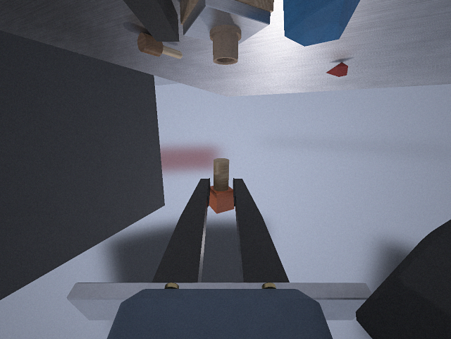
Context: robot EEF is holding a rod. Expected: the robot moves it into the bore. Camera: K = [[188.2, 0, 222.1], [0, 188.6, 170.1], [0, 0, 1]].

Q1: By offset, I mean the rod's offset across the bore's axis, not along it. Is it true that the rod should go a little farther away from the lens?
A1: Yes
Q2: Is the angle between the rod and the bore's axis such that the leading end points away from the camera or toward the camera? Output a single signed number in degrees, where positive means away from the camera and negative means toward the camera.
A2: -5
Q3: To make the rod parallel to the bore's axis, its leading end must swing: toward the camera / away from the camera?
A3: Away
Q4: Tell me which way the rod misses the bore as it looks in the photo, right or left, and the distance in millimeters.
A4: Left, 2.8 millimeters
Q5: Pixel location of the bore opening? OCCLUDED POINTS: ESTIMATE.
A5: x=225, y=61
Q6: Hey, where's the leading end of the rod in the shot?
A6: x=221, y=160
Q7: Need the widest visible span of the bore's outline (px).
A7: 18 px
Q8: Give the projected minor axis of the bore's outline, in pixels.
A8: 5 px
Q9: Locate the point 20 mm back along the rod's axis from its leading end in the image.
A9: x=221, y=185
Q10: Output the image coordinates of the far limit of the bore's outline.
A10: x=225, y=63
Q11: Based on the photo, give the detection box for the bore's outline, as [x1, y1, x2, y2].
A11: [216, 58, 234, 63]
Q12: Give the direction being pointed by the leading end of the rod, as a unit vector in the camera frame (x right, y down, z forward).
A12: [0.01, -0.94, -0.33]
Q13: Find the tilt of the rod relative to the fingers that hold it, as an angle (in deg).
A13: 75°
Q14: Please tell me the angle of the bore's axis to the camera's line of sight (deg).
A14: 75°
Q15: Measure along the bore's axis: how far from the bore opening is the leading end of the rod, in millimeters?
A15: 67.3 mm
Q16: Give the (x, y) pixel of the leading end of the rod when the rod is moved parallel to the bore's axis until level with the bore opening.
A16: x=221, y=54
